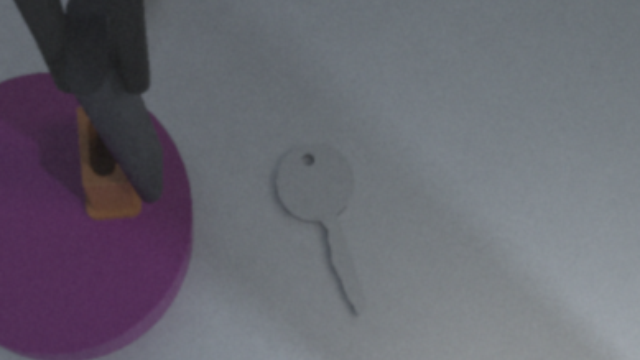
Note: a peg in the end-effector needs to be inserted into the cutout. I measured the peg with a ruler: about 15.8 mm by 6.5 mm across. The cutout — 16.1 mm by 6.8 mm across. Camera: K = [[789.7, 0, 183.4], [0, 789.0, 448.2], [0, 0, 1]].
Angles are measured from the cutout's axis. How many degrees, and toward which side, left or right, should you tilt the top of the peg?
4.7 degrees, right

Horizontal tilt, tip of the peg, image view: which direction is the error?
Right

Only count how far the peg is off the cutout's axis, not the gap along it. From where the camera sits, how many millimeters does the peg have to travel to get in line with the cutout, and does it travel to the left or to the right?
10.2 mm, to the left

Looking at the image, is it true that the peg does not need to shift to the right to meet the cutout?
Yes

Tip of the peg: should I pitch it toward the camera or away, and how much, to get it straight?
Toward, 5.2°

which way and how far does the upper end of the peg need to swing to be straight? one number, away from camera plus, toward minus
+5.2°

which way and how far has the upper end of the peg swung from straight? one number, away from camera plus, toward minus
-5.2°

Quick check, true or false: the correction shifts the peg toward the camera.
False

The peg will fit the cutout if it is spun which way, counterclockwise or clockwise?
counterclockwise
